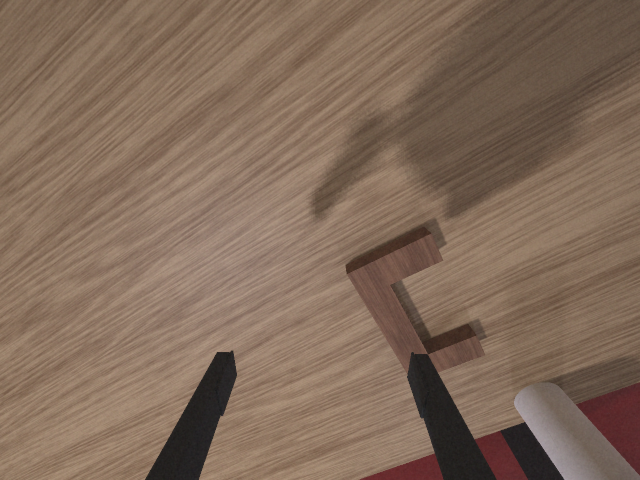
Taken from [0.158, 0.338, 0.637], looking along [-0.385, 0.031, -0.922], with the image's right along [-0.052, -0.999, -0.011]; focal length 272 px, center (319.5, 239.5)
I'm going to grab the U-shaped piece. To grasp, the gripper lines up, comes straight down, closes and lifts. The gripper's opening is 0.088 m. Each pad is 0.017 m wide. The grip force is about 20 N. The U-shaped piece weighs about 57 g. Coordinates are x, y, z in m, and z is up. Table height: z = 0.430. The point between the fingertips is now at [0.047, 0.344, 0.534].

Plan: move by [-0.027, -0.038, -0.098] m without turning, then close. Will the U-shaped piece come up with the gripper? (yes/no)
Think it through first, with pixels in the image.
Open fingertips: [317, 295] and [418, 295]
Their height above the table: 0.006 m
Way in: clear.
The fingers overlap it by 0.009 m from their tips.
Width at the pads: 0.042 m
Once gripped, the pads press on it head-on.
Weight: about 57 g
Center of mass: [408, 315], 0.033 m horizontally from the middle of where it's gripped
The pads can hold that.
Answer: yes
